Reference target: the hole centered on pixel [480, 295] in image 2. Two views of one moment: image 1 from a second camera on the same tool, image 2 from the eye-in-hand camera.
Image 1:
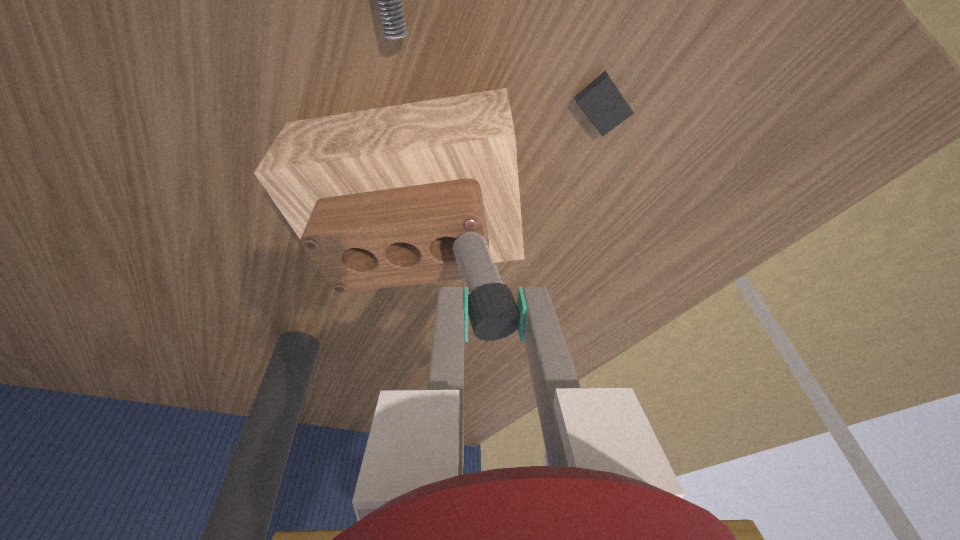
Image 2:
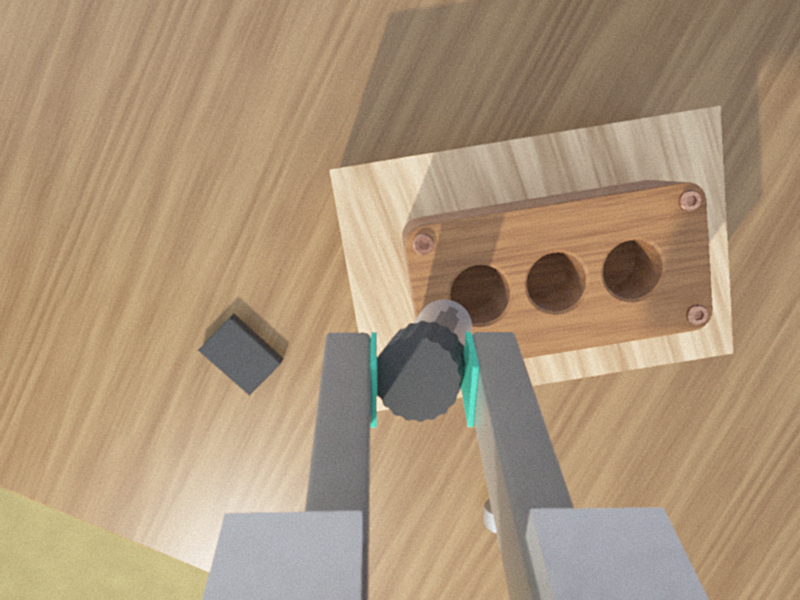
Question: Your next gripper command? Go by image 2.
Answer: Tilt the grasped piece's rear end 13° to the right, pivoting on its tip. Move the grasped piece 11 mm to the right and 8 mm toward the top of the picture. Then slide it straight in.
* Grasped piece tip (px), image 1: [468, 243]
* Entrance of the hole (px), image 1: [447, 250]
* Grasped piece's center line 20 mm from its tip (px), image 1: [479, 273]
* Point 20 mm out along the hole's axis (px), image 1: [446, 280]
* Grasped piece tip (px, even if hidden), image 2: [445, 325]
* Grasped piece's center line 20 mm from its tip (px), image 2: [435, 343]
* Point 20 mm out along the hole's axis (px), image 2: [491, 309]
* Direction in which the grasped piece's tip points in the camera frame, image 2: [0.20, -0.21, 0.96]
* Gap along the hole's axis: 3 mm
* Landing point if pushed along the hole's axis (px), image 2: [443, 322]
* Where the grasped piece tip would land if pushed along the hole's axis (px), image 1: [468, 238]

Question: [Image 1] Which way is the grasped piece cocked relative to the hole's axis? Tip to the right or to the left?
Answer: Left
